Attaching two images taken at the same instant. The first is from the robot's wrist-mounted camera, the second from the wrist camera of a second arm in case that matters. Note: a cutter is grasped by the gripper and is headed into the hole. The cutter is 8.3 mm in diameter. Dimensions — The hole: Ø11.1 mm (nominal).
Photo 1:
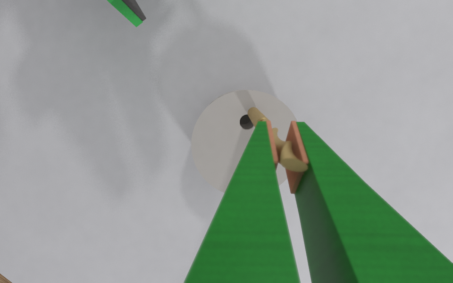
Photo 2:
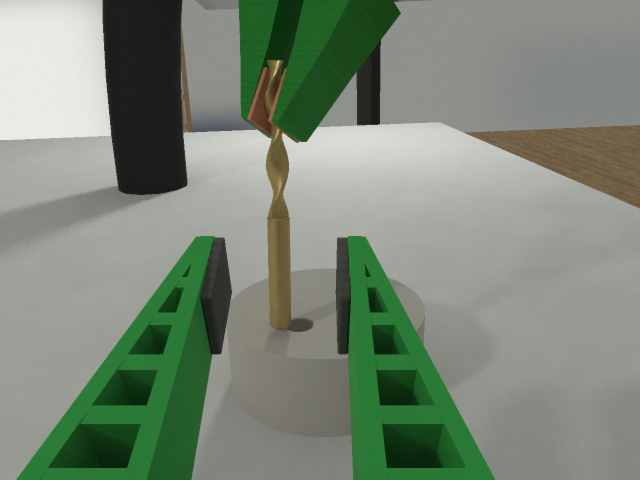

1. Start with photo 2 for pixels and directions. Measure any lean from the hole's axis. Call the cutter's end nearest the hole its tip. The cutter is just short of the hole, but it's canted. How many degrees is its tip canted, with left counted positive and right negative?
+2°
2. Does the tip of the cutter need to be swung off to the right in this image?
Yes.
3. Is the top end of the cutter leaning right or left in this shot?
Right.
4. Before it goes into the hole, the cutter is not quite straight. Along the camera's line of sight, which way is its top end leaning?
Away from the camera
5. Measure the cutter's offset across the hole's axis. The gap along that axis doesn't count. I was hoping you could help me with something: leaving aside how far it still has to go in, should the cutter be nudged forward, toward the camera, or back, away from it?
back
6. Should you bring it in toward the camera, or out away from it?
Out away from it
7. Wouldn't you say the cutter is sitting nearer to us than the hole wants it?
Yes
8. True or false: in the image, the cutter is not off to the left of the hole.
False
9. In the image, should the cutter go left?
No
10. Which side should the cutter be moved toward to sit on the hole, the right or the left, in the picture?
right
